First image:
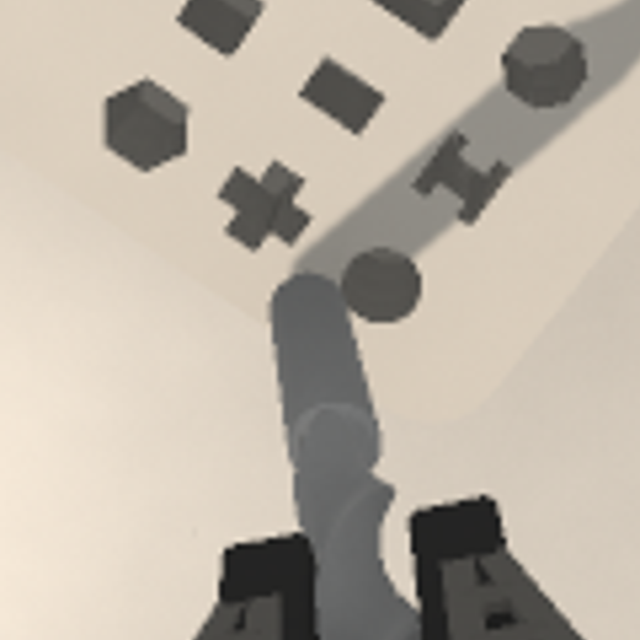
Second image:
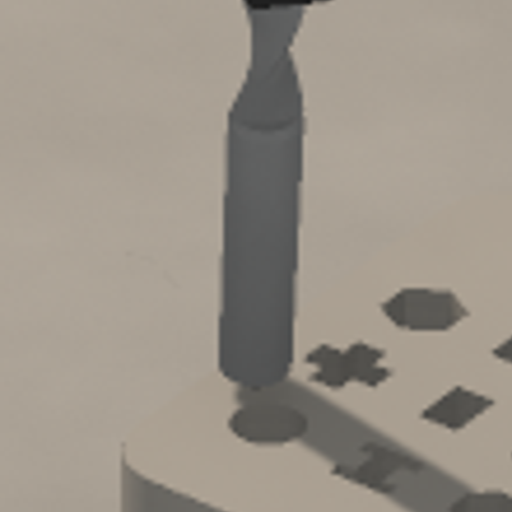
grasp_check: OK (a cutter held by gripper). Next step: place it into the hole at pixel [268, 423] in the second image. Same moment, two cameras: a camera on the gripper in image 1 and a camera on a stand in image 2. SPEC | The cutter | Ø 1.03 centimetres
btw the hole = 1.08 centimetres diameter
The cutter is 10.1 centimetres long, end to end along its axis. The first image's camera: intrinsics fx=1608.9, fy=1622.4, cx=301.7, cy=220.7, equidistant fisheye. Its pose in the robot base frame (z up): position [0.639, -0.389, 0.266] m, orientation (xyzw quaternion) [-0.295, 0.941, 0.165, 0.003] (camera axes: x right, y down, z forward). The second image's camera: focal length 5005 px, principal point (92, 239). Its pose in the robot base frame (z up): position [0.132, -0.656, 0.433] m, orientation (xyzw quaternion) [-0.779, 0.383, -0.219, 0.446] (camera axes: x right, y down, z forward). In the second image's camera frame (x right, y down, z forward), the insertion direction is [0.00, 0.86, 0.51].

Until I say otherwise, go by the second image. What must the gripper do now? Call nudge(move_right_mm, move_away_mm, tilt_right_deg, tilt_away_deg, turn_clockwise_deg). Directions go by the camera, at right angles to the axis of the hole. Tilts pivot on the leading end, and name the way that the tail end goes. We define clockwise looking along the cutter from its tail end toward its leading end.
nudge(2.0, -9.8, -1, 10, 0)
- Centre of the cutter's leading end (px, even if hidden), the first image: (307, 306)
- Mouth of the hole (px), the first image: (381, 286)
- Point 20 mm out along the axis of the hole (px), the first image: (372, 343)
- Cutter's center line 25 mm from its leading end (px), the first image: (321, 378)
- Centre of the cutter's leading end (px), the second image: (254, 368)
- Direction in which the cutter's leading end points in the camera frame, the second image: [-0.01, 0.77, 0.64]
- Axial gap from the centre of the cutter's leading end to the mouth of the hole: 2.8 mm
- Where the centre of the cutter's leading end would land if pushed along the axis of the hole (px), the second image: (254, 385)
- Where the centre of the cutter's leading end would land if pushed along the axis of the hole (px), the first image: (309, 299)
